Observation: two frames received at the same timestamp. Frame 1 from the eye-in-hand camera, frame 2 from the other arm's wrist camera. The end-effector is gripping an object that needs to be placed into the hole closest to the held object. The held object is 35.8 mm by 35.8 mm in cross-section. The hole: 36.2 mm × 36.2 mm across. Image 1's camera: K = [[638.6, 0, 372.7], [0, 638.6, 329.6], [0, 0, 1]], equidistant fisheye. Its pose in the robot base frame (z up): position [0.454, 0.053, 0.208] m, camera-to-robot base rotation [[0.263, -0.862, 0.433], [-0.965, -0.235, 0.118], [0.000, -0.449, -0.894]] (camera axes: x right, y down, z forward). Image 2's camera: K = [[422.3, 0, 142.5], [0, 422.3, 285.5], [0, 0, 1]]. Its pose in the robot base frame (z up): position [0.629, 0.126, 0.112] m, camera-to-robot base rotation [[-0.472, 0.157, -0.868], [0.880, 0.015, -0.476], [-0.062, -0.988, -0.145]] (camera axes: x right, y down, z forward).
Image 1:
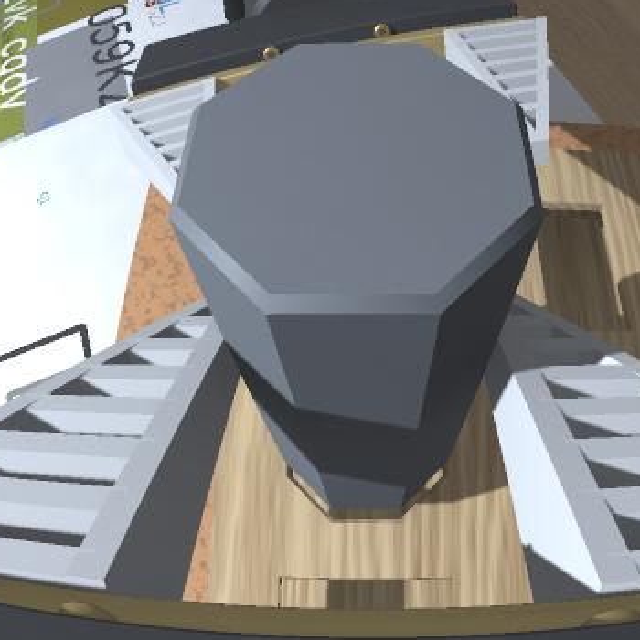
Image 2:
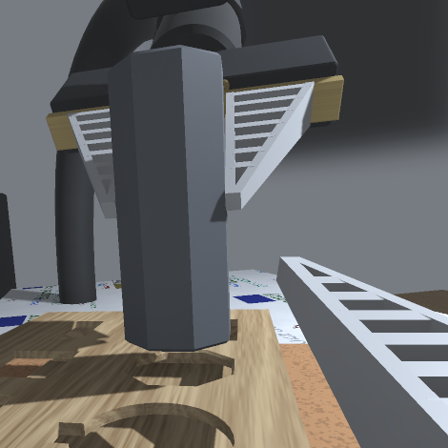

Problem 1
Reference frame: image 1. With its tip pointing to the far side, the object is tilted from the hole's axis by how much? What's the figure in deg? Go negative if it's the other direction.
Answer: 0
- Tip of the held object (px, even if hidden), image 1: (366, 431)
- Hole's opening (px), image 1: (367, 444)
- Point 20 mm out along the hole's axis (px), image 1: (366, 417)
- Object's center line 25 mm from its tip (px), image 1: (364, 391)
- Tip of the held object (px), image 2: (178, 337)
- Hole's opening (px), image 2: (180, 365)
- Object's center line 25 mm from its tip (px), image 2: (175, 267)
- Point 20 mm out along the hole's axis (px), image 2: (177, 311)
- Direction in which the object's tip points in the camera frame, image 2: [0.06, 0.99, 0.14]
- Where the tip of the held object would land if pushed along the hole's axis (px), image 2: (180, 365)
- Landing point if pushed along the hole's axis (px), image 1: (366, 444)
